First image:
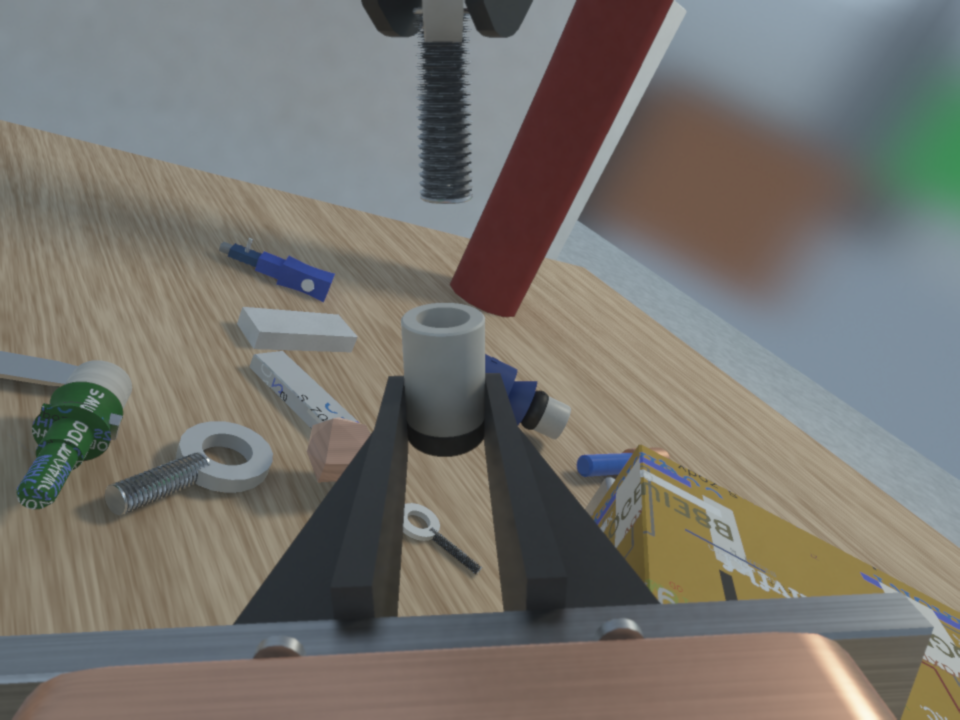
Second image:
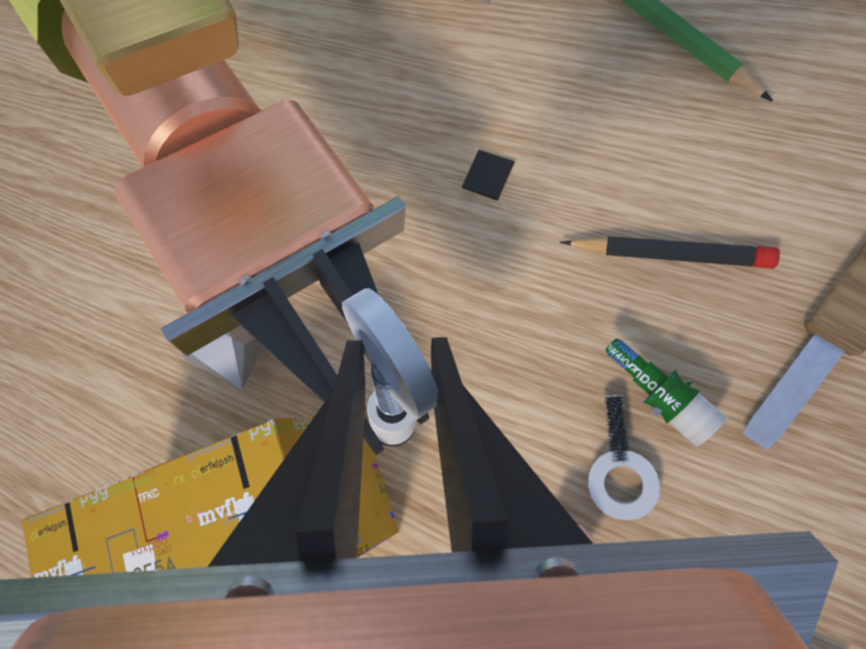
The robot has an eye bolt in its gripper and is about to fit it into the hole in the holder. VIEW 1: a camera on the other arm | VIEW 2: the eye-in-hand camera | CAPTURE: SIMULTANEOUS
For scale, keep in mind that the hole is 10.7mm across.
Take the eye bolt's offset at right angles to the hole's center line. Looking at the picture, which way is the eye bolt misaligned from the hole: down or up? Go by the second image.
Down
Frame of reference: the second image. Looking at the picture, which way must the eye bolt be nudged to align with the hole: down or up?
Up
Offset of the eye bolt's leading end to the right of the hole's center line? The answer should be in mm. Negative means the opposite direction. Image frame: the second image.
+0.5
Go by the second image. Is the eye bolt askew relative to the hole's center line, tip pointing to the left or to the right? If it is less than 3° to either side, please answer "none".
none
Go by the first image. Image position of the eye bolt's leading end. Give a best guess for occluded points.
(446, 198)
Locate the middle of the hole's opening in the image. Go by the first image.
(443, 317)
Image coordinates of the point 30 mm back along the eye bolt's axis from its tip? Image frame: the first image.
(442, 12)
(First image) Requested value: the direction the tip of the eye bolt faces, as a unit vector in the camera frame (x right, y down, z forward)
[0.00, 0.90, 0.44]
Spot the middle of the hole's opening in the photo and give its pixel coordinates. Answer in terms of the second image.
(392, 407)
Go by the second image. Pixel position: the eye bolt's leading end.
(392, 399)
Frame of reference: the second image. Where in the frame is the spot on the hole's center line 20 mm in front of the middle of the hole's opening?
(391, 391)
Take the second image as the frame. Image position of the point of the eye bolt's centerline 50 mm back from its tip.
(389, 340)
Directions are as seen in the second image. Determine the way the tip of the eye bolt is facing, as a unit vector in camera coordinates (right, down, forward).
[-0.05, 0.37, 0.93]
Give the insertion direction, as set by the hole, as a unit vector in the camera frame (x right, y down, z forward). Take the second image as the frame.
[-0.05, 0.37, 0.93]
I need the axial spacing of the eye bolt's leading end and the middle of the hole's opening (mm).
22.4 mm
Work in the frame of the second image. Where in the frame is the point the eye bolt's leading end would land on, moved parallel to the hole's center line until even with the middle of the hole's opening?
(393, 415)
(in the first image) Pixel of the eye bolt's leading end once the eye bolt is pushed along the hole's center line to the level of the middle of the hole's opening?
(448, 312)
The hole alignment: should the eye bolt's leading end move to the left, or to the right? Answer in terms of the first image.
Left
